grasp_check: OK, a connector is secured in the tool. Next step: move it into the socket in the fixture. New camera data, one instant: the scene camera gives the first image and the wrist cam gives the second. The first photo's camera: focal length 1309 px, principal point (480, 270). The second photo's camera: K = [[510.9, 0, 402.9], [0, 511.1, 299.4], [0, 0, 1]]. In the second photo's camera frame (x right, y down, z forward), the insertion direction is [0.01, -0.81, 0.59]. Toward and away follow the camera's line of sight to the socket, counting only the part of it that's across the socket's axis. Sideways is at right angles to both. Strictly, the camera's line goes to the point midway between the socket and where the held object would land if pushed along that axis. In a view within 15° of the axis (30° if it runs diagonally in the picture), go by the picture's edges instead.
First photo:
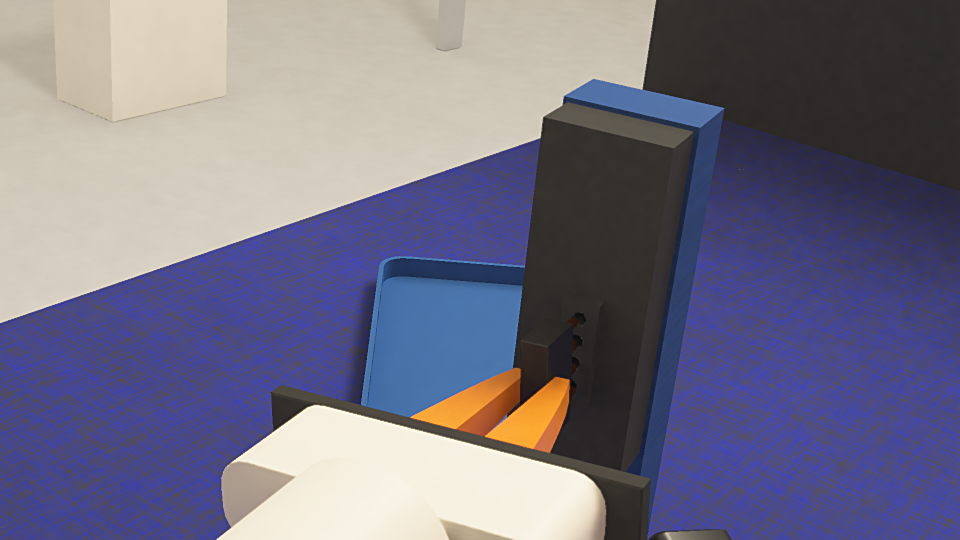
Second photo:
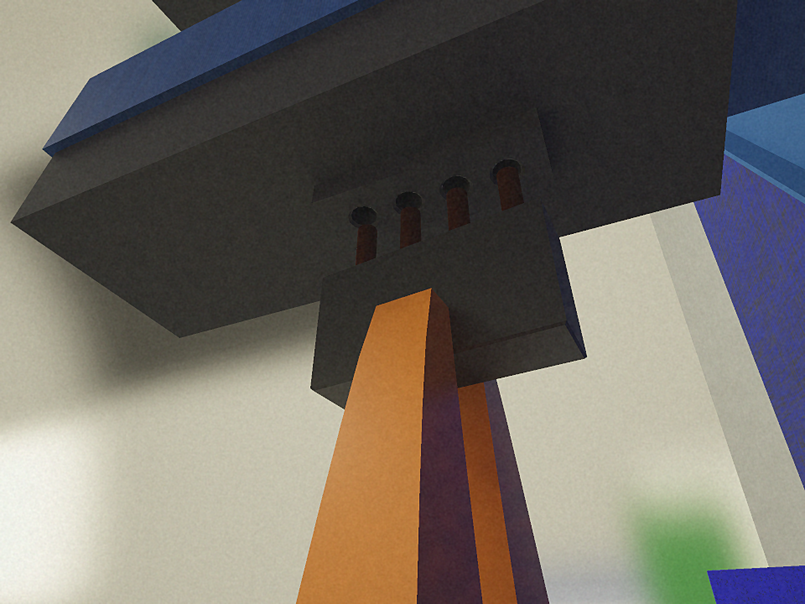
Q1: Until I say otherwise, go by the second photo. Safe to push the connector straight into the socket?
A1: Not yet. Twist the connector 6.1 deg clockwise, as seen from its rear end. Then push it straight in.
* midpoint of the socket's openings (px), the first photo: (574, 352)
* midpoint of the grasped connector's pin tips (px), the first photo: (572, 356)
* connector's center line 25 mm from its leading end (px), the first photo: (539, 388)
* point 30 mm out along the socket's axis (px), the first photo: (536, 391)
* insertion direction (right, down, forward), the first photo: [0.44, -0.34, 0.83]
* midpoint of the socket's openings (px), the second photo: (432, 196)
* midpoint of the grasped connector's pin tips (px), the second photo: (433, 204)
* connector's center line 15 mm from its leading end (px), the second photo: (436, 282)
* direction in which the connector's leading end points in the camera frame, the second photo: [0.00, -0.82, 0.57]
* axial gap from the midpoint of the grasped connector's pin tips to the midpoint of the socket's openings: 0.002 m
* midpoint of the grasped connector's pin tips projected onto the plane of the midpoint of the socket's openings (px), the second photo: (432, 194)
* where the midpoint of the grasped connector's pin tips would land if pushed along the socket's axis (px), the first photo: (575, 353)
